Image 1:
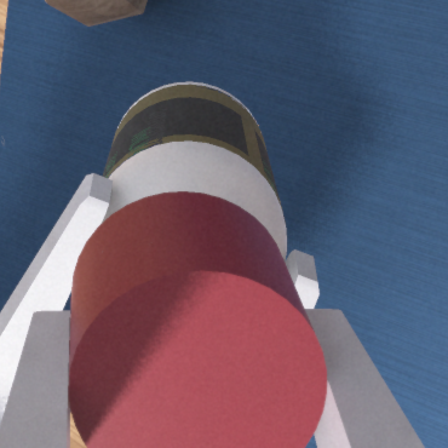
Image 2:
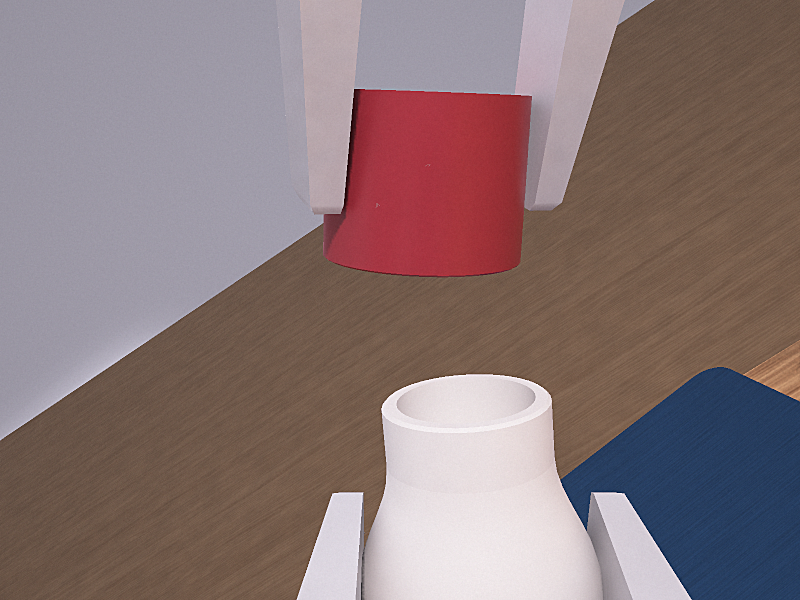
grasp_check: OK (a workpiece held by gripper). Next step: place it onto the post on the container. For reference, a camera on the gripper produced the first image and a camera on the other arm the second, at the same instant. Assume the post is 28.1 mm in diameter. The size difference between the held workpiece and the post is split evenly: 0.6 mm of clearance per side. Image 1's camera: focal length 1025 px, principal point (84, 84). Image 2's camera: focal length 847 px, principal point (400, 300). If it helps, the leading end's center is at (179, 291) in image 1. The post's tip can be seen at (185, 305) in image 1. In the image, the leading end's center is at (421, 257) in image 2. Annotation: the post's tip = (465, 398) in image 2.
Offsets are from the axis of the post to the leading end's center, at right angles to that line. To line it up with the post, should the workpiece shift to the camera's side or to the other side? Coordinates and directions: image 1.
the other side

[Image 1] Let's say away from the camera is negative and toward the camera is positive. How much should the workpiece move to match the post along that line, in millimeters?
-12 mm

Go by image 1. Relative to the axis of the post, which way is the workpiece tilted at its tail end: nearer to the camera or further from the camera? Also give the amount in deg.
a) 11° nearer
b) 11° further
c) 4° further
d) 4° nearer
c
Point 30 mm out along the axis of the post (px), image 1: (183, 386)
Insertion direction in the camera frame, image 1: [0.10, -0.20, 0.97]
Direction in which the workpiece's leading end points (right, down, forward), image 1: [0.00, -0.27, 0.96]
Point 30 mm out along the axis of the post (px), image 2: (452, 218)
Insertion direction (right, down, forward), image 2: [0.08, 0.98, 0.20]
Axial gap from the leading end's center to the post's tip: 22 mm
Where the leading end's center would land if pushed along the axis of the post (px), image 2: (431, 381)
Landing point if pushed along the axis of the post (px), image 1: (181, 241)
